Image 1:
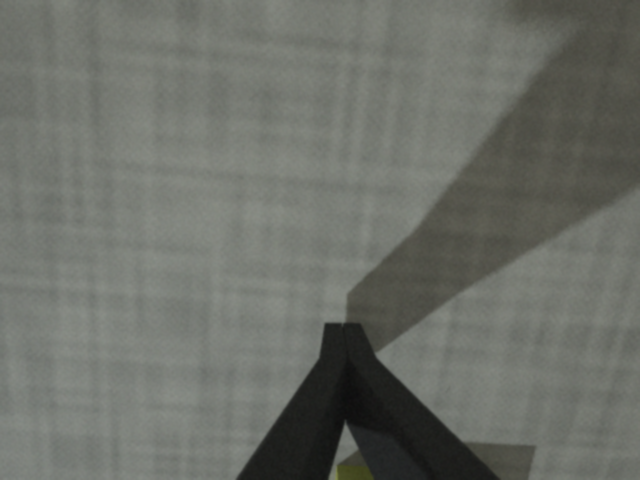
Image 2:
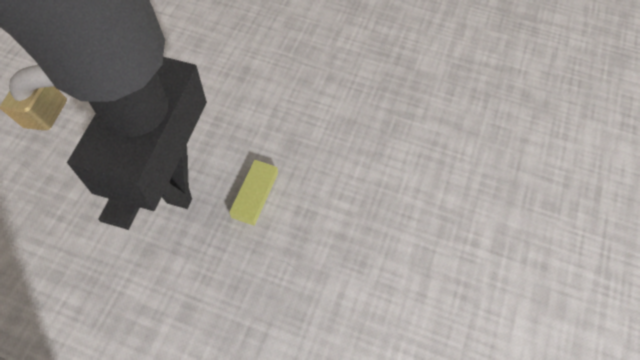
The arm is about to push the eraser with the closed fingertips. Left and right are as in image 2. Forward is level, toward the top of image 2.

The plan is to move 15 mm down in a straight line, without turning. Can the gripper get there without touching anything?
No.
